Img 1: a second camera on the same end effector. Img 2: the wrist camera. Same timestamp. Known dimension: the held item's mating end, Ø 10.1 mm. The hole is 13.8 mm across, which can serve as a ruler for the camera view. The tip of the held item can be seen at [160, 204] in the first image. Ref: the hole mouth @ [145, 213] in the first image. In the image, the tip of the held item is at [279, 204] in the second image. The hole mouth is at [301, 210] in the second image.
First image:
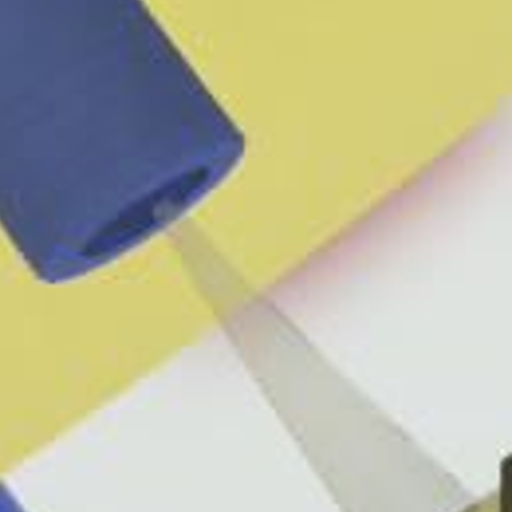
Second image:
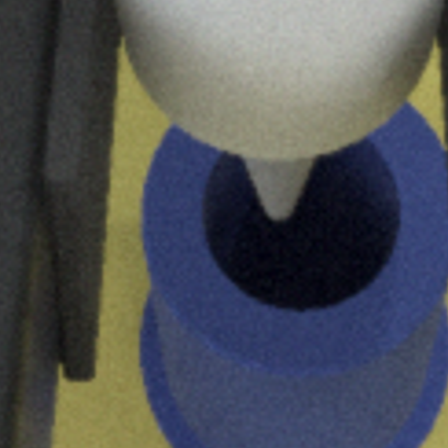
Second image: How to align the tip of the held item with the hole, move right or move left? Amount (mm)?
1.5 mm right

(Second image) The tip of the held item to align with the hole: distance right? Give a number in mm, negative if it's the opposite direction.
1.5

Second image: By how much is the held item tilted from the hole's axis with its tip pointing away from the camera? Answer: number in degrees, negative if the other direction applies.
0
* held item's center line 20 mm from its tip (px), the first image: [304, 387]
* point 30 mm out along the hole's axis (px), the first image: [365, 487]
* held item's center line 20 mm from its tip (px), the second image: [279, 109]
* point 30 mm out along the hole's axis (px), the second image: [307, 58]
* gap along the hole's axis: 0.2 mm
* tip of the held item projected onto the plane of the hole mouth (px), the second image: [279, 205]
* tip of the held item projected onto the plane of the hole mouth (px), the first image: [159, 203]

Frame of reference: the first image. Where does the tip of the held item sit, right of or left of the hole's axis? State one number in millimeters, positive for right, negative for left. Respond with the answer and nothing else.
1.5

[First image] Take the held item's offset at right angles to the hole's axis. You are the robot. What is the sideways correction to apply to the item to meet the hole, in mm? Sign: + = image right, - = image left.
-1.5 mm
